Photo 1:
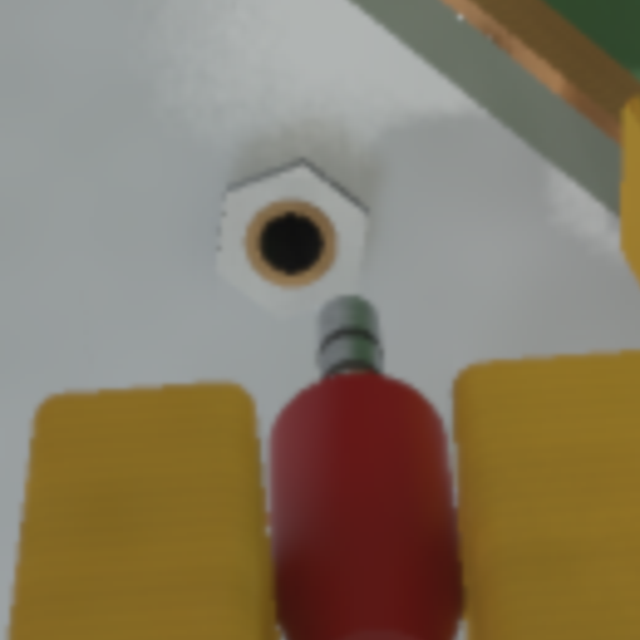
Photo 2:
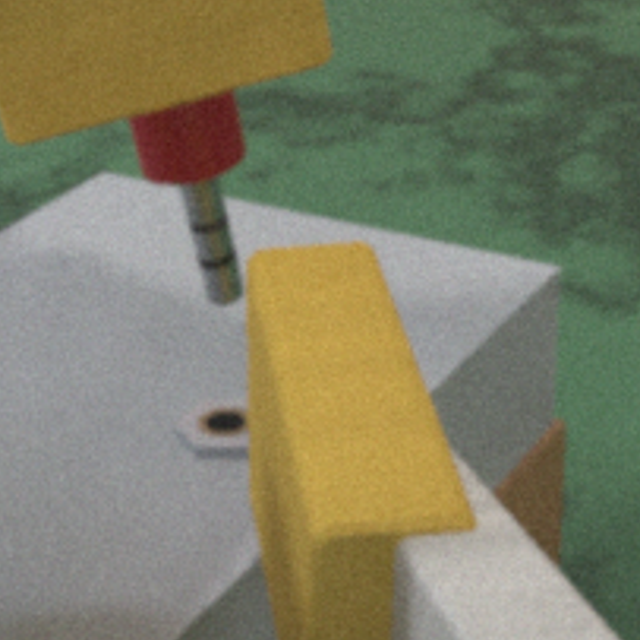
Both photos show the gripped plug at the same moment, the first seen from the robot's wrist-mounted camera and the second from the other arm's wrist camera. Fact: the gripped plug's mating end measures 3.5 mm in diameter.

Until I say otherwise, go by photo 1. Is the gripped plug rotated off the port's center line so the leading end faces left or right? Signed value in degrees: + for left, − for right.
3
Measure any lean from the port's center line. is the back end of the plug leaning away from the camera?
yes
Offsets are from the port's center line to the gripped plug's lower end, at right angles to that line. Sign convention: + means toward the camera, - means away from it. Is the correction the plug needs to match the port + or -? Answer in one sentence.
The correction is -.
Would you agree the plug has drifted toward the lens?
Yes
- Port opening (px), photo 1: [291, 243]
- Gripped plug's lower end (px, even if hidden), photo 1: [347, 318]
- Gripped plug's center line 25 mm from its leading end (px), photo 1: [367, 570]
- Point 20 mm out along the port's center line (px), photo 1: [281, 363]
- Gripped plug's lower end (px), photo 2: [227, 299]
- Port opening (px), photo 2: [225, 422]
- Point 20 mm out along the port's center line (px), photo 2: [212, 232]
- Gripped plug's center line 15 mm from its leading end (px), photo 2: [191, 149]
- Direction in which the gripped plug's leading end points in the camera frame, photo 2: [0.22, 0.83, 0.52]
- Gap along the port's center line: 15 mm
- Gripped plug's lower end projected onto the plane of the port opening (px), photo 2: [236, 440]
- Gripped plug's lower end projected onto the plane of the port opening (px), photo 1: [349, 232]
